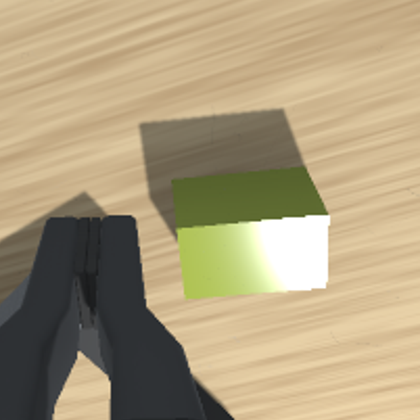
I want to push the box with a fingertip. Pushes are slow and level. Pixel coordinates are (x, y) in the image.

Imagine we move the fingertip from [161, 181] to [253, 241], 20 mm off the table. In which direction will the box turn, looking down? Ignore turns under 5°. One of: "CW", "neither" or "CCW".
CCW
